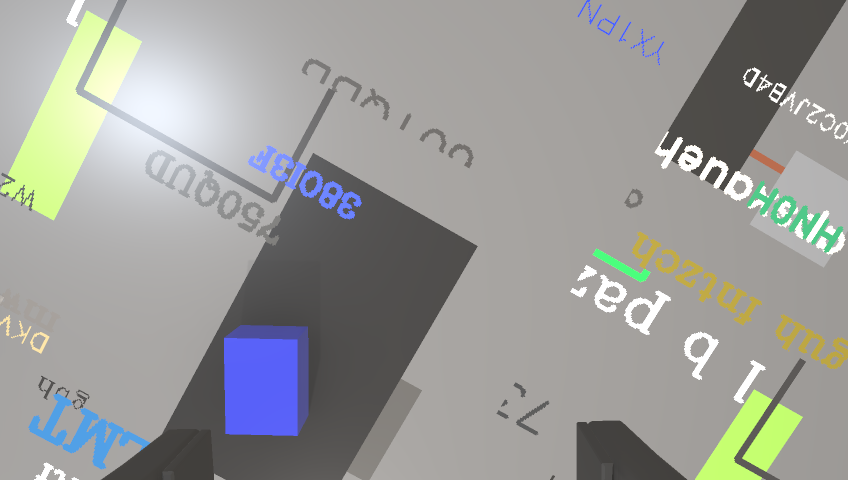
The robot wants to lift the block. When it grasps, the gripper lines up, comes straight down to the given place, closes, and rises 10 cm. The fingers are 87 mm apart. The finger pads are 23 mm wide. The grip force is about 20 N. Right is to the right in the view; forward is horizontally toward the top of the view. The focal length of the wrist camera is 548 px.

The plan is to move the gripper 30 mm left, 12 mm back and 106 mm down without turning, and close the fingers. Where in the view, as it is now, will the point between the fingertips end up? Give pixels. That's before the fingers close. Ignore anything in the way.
(341, 370)

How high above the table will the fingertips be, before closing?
9 mm

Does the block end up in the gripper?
No

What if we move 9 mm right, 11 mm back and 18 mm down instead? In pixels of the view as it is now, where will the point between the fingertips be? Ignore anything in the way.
(431, 475)
